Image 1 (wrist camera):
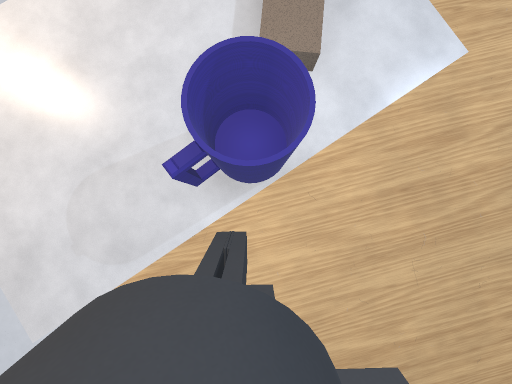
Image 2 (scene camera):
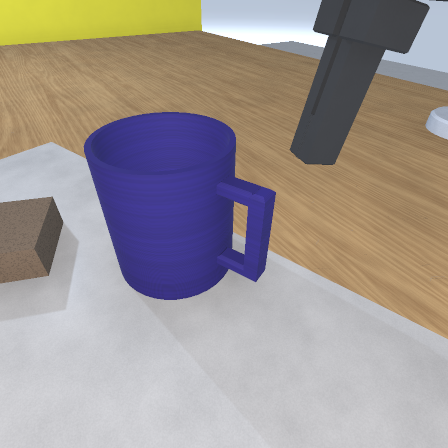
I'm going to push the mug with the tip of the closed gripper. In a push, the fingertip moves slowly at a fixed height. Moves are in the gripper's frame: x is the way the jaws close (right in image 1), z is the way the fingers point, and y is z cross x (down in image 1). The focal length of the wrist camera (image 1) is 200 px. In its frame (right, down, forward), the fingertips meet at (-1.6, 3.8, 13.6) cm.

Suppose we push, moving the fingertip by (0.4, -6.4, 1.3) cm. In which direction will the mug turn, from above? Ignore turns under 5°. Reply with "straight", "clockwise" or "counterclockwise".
straight

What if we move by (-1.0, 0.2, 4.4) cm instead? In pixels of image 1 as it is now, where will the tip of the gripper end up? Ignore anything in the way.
(226, 229)

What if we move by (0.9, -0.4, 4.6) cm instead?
(247, 222)

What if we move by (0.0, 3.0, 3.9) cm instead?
(237, 261)

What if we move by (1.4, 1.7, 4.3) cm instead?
(253, 244)

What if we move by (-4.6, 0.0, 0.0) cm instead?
(164, 248)

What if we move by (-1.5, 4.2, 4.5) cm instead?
(222, 270)

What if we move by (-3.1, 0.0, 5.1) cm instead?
(205, 225)

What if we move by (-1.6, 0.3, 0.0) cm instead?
(209, 251)
